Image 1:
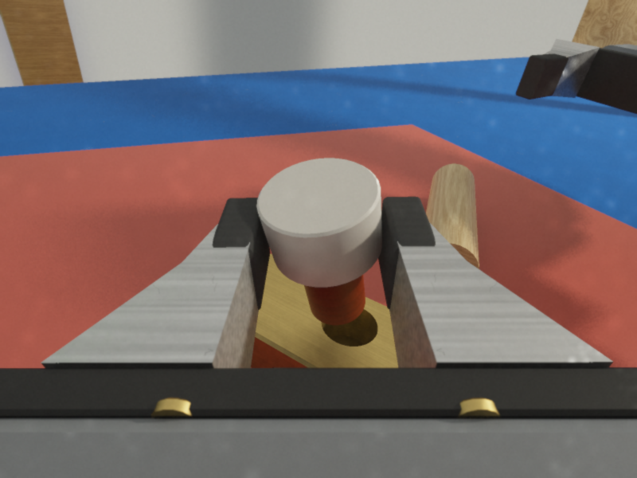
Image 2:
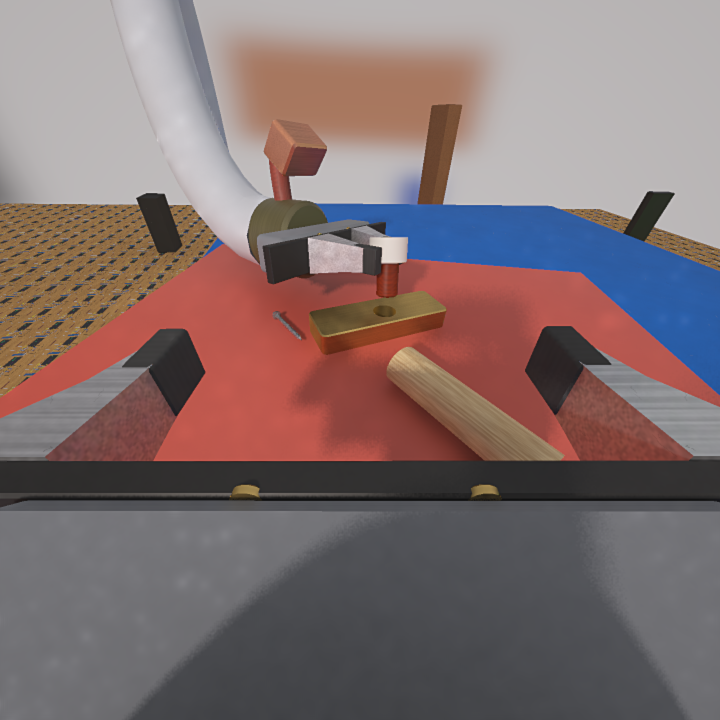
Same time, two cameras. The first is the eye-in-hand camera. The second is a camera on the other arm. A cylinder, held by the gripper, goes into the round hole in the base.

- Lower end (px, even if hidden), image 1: [337, 303]
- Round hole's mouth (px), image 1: [349, 324]
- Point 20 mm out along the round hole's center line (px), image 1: [359, 270]
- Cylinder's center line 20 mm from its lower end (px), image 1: [328, 254]
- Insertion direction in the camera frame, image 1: [-0.08, 0.83, 0.55]
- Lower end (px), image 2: [386, 296]
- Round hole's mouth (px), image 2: [384, 311]
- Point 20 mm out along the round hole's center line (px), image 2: [387, 285]
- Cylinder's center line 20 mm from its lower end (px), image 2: [387, 267]
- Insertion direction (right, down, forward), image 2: [-0.04, 0.77, 0.64]
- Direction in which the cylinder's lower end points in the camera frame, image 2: [0.00, 0.92, 0.39]
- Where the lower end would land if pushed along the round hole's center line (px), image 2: [385, 307]
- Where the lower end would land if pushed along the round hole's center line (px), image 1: [334, 327]
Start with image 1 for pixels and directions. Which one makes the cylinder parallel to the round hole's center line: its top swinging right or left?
Right
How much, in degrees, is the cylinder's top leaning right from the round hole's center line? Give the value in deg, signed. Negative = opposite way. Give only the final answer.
-11
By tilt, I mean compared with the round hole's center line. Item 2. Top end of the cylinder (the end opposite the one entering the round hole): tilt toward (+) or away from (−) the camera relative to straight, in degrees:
14°
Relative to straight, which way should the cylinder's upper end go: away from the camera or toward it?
Its upper end should go away from the camera.
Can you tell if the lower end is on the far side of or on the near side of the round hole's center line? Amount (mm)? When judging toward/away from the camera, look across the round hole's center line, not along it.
2.6 mm to the near side
